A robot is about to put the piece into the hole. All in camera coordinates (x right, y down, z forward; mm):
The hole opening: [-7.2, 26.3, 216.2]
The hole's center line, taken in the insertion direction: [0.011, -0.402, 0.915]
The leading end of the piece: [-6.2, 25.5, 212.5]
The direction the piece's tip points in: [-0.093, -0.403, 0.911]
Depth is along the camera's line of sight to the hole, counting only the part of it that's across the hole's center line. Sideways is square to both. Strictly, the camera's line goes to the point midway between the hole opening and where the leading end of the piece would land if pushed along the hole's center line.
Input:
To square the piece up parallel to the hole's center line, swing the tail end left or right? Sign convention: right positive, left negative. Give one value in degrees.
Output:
-6.0
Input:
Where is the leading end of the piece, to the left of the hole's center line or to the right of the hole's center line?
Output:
right
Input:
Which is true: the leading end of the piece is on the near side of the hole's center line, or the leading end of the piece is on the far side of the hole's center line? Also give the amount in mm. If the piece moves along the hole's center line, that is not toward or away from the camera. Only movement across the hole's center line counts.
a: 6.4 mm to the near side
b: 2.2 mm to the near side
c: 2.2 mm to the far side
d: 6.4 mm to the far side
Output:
b
